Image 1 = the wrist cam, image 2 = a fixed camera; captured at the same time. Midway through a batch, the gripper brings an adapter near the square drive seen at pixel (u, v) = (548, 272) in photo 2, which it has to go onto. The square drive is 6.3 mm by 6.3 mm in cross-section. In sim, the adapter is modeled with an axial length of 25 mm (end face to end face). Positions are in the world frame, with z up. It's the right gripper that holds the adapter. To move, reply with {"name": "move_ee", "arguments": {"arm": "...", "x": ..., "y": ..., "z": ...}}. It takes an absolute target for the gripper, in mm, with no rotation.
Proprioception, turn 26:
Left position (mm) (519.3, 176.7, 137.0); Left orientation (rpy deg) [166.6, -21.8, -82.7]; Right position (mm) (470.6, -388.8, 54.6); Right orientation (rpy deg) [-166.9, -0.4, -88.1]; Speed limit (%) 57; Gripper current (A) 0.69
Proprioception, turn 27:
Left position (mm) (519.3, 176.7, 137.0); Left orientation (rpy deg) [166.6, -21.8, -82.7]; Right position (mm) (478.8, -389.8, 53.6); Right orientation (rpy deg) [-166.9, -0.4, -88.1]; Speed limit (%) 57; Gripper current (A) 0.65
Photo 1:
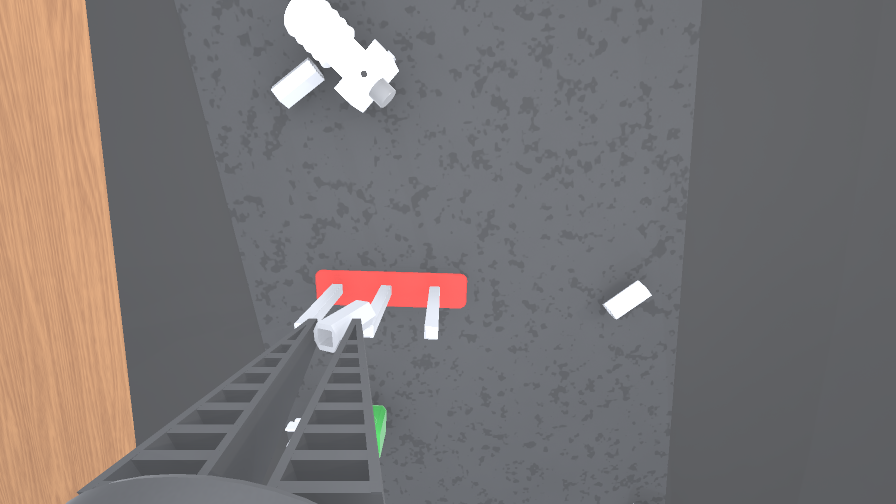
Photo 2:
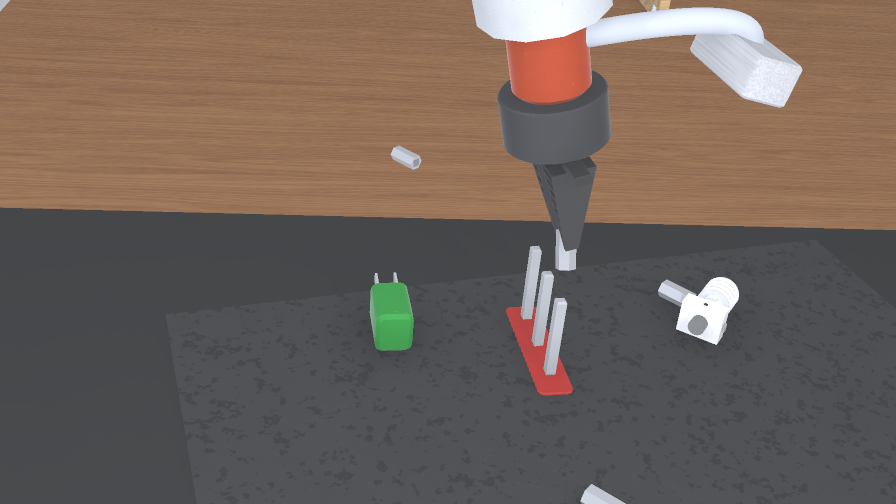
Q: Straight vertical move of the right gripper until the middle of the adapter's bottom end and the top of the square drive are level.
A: {"name": "move_ee", "arguments": {"arm": "right", "x": 478.8, "y": -389.8, "z": 51.2}}
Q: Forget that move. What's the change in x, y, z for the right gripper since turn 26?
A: (8.2, -1.0, -1.0)
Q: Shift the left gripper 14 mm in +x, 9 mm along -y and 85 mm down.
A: {"name": "move_ee", "arguments": {"arm": "left", "x": 533.3, "y": 167.7, "z": 52.0}}
